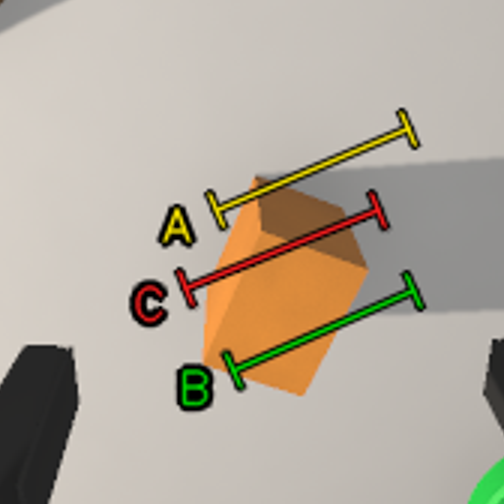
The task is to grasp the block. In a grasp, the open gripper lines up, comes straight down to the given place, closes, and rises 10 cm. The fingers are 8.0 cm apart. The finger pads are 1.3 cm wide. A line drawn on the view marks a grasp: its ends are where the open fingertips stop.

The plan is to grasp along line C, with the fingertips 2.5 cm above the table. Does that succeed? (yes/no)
yes
